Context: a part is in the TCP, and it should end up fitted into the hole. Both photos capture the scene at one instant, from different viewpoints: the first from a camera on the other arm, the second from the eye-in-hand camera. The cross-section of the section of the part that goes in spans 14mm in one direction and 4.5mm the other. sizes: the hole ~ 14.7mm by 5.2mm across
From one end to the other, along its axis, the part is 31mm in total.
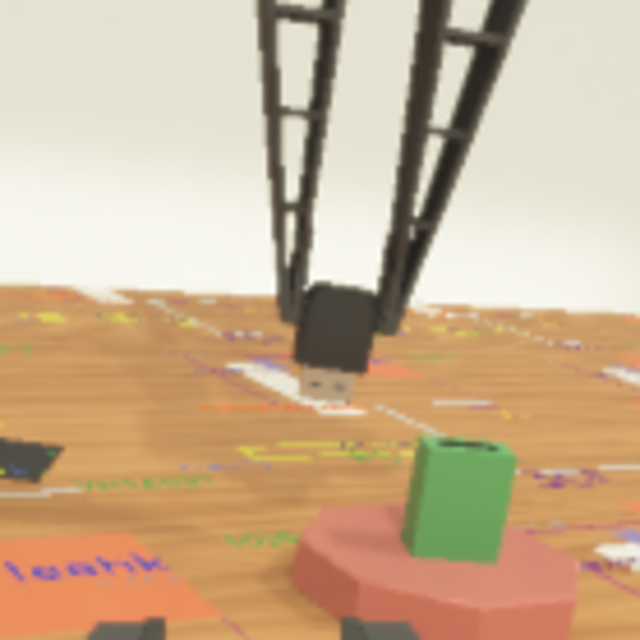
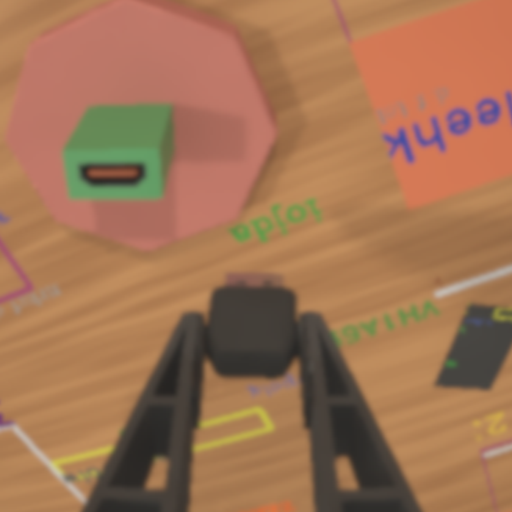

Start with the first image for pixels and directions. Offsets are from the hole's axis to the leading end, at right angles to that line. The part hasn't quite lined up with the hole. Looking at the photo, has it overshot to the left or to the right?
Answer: It has overshot to the left.
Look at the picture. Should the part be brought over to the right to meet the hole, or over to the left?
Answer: right
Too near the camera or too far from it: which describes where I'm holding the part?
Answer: Too far from it.
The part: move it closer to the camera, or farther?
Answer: Closer
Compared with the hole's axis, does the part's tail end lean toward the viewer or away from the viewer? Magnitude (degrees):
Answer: away, 1°
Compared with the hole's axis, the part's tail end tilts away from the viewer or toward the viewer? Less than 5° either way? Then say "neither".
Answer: neither
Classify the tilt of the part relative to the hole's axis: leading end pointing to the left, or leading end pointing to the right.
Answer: left
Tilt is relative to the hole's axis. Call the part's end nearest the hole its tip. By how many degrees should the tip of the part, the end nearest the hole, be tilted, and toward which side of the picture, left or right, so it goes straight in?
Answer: 2° to the right
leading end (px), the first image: (322, 399)
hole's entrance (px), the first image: (467, 444)
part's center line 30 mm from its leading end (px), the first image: (343, 288)
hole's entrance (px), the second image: (112, 174)
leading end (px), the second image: (254, 279)
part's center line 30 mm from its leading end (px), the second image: (250, 363)
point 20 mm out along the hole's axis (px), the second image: (95, 219)
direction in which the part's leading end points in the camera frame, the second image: [0.04, -0.58, 0.82]
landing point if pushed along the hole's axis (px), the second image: (254, 276)
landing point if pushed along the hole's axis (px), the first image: (322, 404)
